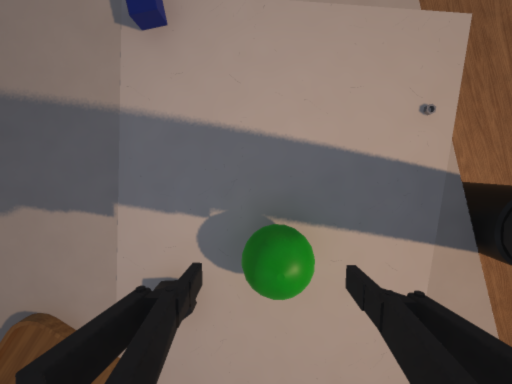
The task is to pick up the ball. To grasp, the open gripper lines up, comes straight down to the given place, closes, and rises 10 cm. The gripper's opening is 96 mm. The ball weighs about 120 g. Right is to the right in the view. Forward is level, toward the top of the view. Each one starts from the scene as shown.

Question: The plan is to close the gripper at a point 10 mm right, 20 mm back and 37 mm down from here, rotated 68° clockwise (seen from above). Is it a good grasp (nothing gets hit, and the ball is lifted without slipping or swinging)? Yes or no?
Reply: No

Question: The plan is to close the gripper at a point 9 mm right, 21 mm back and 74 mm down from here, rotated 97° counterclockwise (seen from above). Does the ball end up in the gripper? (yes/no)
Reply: yes

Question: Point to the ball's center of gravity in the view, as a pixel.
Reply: (277, 260)

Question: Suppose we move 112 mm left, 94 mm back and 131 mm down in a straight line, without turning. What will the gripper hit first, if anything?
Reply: The ball

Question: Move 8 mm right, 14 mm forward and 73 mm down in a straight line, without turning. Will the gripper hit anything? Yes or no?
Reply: No
